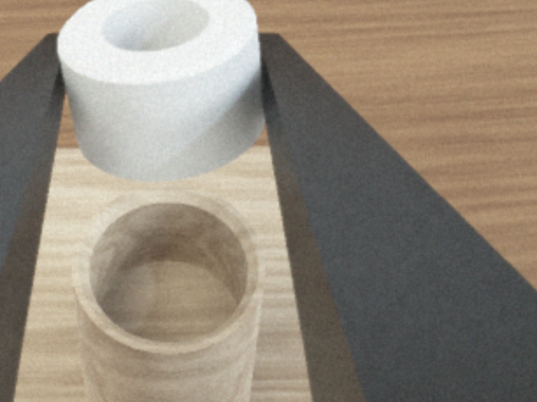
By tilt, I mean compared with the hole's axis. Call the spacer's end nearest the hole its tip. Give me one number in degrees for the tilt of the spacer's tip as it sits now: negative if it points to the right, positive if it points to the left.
-7.6°
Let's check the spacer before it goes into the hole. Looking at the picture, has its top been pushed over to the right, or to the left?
Left
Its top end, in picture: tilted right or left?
left
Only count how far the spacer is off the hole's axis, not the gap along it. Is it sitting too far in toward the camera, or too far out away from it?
Too far in toward the camera
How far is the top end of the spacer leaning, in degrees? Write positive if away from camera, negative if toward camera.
+14.7°
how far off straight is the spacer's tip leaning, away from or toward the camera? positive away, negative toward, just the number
-14.7°
